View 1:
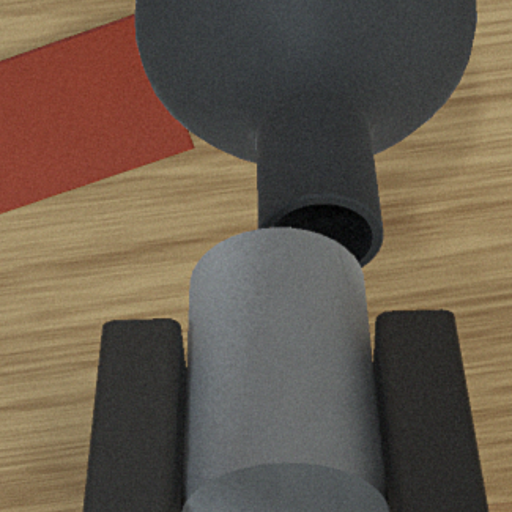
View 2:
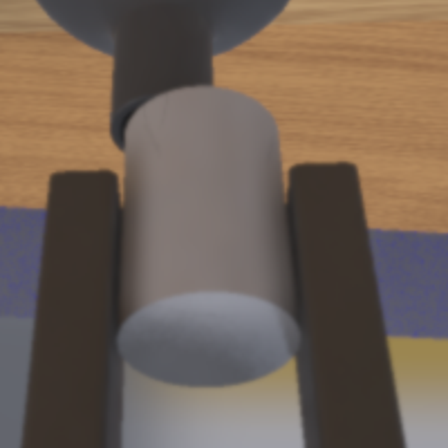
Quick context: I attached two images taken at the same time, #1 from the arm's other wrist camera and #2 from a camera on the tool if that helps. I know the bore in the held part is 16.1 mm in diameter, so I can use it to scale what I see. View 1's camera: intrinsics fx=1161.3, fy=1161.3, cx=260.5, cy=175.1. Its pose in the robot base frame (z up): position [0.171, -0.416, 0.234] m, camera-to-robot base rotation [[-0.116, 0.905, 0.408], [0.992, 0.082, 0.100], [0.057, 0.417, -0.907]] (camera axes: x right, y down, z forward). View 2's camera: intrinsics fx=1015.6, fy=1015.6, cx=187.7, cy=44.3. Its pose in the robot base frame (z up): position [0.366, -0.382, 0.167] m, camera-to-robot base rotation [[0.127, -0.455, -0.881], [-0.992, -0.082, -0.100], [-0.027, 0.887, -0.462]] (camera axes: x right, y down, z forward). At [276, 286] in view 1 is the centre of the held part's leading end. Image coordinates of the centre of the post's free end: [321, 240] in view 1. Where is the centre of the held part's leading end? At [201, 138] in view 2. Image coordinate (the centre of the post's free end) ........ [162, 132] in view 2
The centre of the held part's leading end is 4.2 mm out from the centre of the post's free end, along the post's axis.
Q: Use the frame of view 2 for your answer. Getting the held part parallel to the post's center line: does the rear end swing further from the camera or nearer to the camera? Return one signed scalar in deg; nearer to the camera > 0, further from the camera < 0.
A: 0

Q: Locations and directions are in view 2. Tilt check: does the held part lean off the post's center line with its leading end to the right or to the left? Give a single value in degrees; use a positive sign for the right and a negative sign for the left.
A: 0

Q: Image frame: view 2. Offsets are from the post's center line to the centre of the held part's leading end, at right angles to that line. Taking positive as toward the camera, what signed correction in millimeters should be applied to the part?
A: -3 mm

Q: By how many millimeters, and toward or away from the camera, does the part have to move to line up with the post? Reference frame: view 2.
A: 3 mm away from the camera.

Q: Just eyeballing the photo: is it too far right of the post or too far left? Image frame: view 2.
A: It's too far right.

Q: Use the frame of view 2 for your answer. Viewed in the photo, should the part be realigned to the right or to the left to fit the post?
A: Left
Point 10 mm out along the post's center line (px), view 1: [325, 304]
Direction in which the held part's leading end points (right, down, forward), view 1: [-0.02, -0.69, 0.72]
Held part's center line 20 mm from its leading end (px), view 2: [206, 263]
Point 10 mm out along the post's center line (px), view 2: [162, 188]
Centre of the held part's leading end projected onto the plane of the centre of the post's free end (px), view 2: [201, 115]
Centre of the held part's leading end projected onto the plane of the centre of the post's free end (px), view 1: [276, 260]

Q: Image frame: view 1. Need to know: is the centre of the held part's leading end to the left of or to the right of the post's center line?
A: Left

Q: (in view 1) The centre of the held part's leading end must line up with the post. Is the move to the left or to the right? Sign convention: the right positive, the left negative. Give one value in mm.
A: 6
